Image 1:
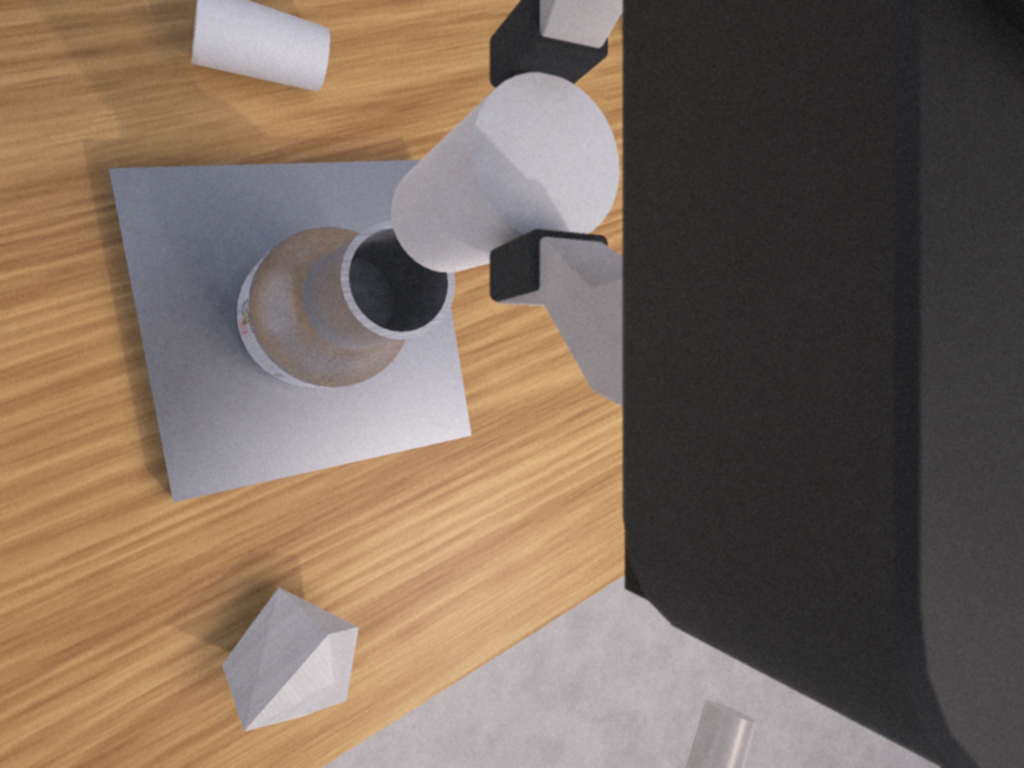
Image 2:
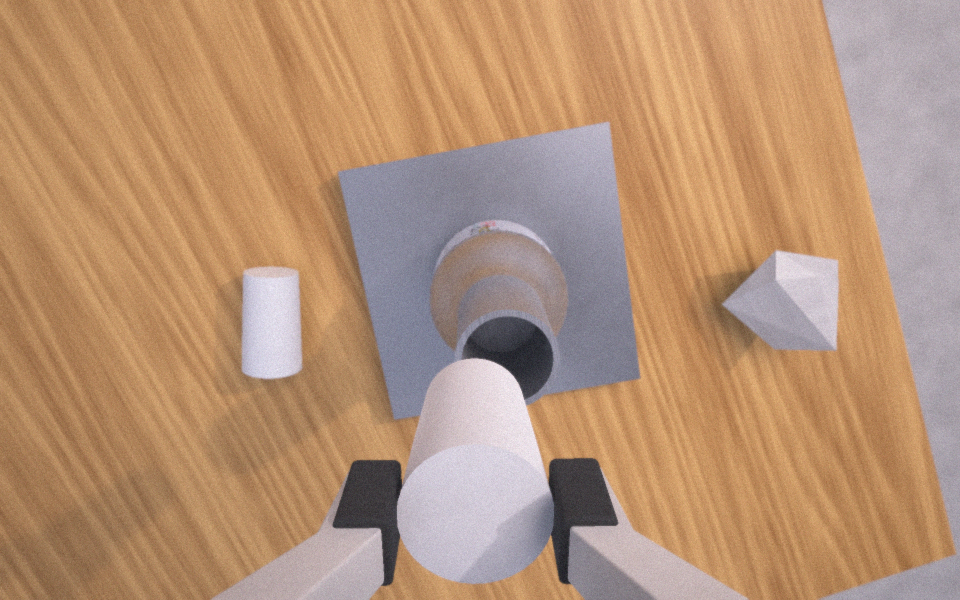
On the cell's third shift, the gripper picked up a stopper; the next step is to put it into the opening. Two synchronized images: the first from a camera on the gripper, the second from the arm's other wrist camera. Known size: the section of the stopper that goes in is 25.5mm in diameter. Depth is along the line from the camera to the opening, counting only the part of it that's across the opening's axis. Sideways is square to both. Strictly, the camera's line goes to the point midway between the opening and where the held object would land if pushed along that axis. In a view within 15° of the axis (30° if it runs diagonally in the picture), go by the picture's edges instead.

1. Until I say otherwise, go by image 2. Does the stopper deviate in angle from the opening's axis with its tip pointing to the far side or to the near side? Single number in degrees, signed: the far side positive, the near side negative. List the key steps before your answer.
Tip at (474, 404)
30 mm back along its center line: (475, 468)
If it were straight, that would be at (474, 467)
The difference has a component of 1.0 px to the far side
At about 4.63 px/mm, that's 1.0 / 4.63 = 0.2 mm
Its rear end leans asin(0.2 / 30) = 0° that way
Answer: 0
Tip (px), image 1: (443, 217)
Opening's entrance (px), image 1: (400, 280)
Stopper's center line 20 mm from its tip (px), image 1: (482, 196)
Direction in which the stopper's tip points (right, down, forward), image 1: [-0.46, 0.00, 0.89]
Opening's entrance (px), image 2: (507, 360)
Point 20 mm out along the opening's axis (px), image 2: (511, 386)
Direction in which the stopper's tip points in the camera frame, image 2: [-0.01, -0.25, 0.97]
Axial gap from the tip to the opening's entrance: 30.6 mm
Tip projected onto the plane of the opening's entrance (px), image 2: (474, 361)
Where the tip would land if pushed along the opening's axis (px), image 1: (398, 242)
